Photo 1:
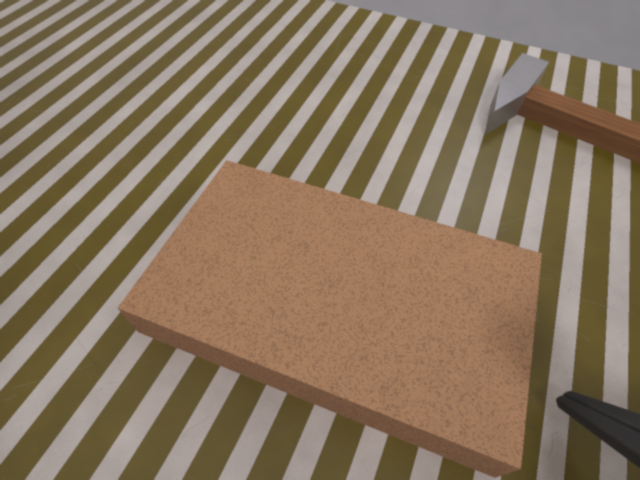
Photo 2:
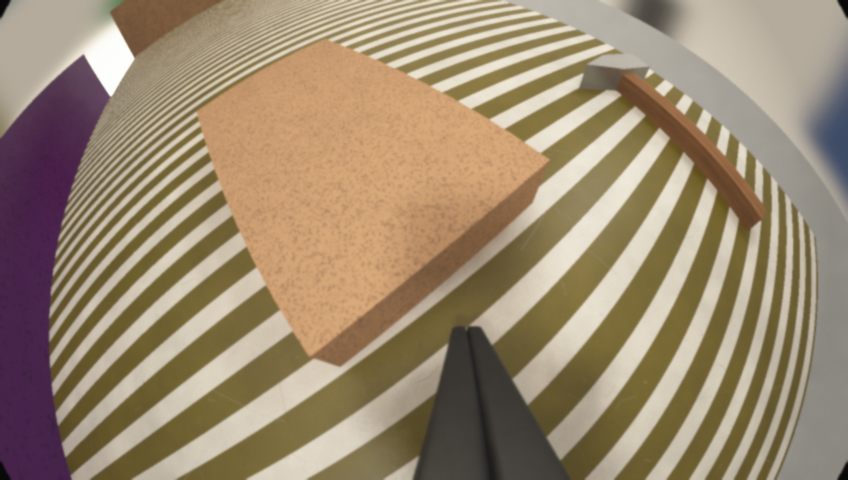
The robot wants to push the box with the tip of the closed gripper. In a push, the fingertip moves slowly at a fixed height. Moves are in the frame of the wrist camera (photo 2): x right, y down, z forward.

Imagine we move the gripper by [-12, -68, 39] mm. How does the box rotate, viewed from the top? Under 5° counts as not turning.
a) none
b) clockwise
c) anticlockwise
c
